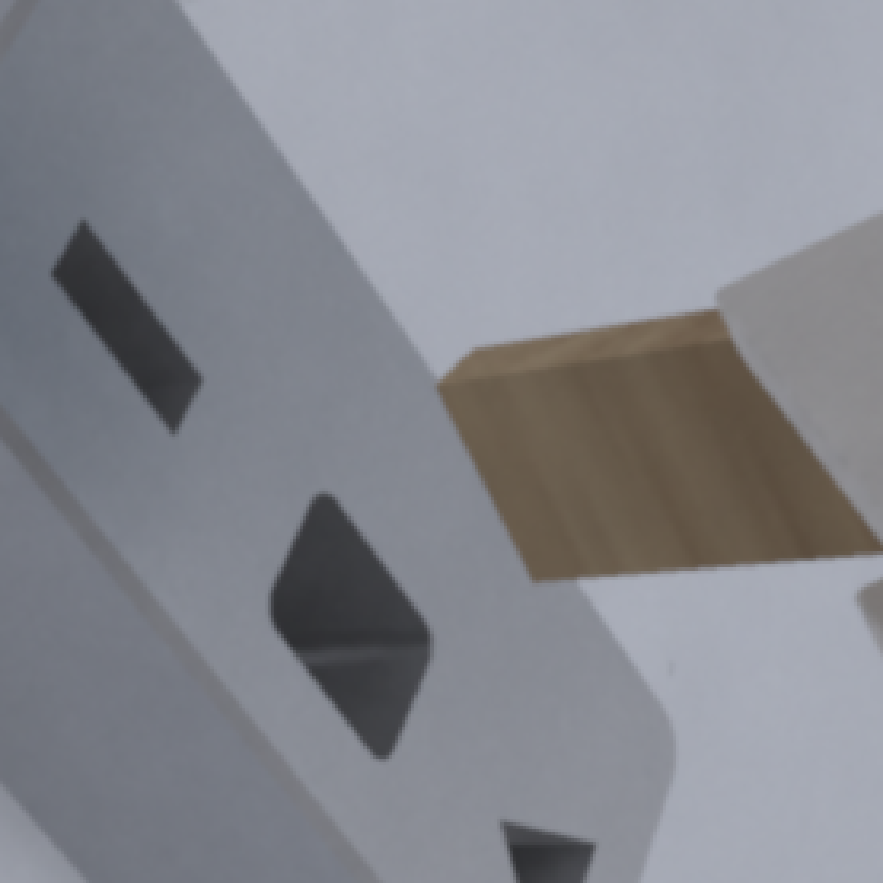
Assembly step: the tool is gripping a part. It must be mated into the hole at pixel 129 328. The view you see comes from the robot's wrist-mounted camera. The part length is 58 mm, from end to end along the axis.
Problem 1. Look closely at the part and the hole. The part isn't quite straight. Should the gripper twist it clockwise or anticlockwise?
anticlockwise
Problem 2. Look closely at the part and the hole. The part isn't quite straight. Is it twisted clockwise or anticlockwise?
clockwise
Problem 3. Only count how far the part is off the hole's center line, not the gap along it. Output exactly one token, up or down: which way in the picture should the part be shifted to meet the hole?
up
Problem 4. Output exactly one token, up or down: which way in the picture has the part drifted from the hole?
down
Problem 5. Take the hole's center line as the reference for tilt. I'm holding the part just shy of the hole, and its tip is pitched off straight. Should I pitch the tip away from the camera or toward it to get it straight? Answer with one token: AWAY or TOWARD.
TOWARD
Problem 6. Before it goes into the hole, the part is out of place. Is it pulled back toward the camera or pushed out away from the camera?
Pushed out
